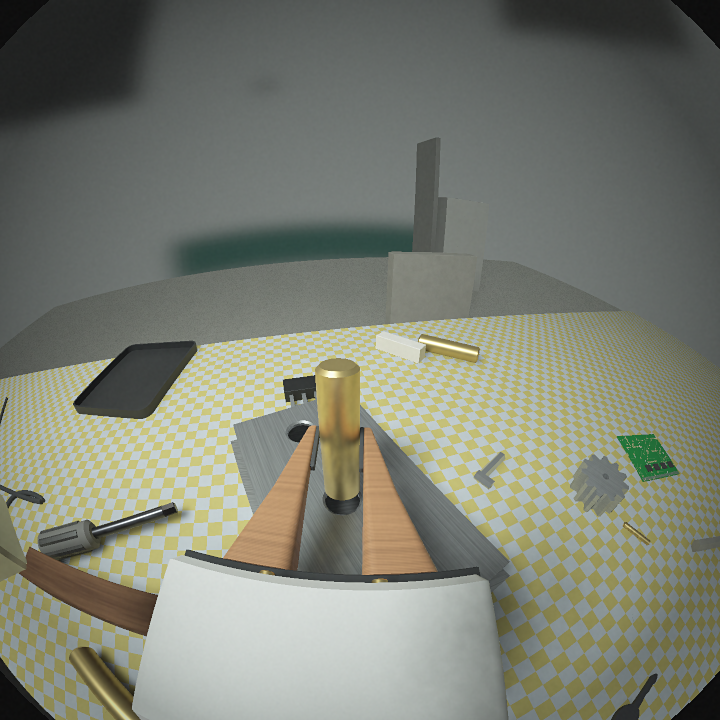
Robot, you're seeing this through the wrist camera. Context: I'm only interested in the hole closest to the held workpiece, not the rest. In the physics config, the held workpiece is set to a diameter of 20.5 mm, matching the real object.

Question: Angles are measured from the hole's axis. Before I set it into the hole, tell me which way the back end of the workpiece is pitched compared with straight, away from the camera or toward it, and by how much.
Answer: Away from the camera by 10°

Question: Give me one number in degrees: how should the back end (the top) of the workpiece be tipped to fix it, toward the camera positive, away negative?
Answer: +10°

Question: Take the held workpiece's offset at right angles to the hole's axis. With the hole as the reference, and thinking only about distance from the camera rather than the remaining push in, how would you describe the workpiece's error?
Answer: Further from the camera than the target

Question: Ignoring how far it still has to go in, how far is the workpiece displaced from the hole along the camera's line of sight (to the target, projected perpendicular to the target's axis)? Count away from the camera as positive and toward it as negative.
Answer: +2.9 mm
